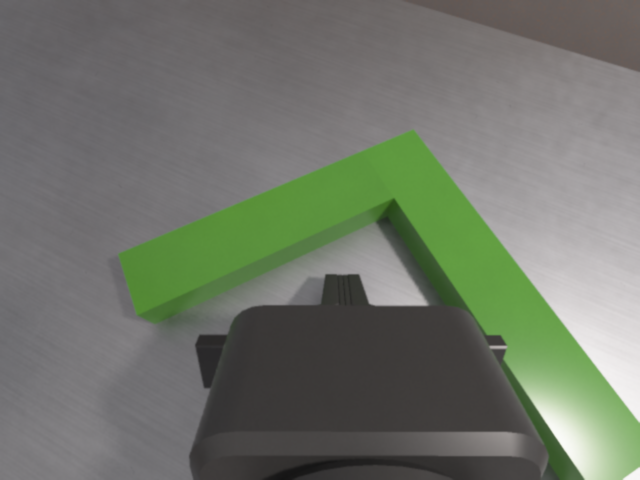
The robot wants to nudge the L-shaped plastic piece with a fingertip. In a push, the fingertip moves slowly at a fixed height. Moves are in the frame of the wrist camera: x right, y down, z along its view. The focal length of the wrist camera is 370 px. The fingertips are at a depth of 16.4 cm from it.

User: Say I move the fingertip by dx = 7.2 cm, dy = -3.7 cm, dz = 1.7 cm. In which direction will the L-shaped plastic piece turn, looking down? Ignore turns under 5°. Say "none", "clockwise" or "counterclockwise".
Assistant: none

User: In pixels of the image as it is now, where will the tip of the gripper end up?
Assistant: (487, 202)

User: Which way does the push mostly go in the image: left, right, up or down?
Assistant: right
